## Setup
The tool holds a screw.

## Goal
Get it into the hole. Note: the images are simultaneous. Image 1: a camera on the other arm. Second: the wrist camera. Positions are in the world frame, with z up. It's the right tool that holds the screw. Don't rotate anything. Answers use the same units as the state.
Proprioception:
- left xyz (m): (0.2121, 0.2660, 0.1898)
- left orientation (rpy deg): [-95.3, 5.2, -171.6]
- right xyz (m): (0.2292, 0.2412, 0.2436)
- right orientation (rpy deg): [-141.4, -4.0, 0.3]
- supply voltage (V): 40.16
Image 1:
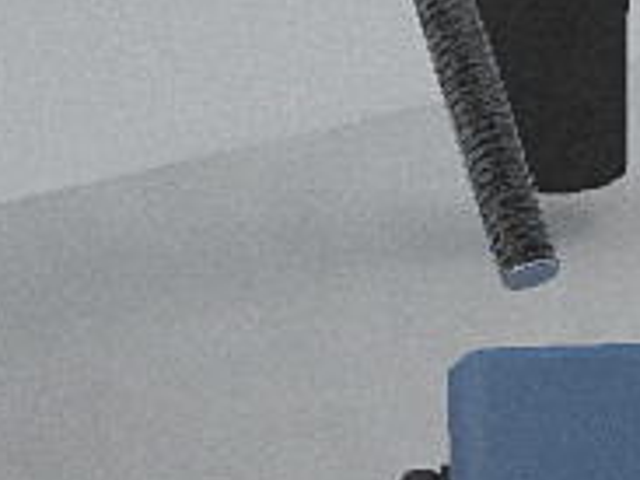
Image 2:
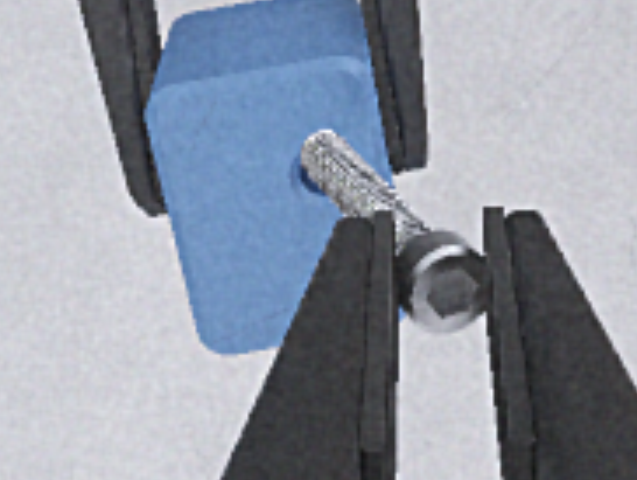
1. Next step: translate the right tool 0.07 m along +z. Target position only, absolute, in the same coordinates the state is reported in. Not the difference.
(0.2292, 0.2412, 0.3136)
